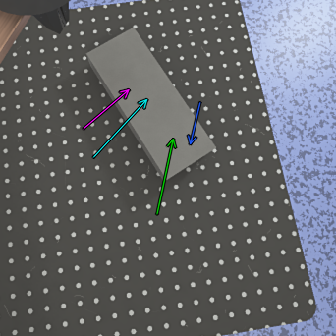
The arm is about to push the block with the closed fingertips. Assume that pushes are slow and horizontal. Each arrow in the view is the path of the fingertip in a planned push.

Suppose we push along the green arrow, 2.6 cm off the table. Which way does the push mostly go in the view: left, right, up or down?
up

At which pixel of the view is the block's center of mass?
(148, 103)

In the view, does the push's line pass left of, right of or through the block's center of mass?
Right of it

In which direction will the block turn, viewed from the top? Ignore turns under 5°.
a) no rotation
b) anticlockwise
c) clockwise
b
